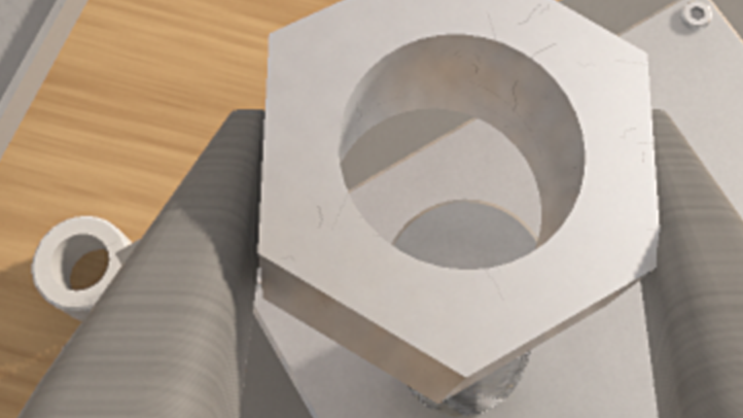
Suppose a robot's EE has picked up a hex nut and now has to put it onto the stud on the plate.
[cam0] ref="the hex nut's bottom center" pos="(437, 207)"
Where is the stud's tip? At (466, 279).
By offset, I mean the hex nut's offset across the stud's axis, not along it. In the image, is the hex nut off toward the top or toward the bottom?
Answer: Top
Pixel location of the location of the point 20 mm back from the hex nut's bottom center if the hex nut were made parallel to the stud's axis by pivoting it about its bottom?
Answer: (435, 147)
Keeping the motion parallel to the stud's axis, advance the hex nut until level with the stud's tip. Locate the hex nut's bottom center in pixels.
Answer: (438, 260)
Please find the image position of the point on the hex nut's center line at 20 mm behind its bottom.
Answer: (463, 149)
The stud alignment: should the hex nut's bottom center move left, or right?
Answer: Right
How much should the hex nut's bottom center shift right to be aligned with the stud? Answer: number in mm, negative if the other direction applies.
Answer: 3.8
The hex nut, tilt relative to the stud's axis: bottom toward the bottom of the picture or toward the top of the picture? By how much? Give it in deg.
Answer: 0°
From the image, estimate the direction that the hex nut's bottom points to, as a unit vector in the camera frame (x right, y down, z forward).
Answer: [-0.14, 0.32, 0.94]
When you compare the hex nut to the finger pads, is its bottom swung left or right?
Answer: Left
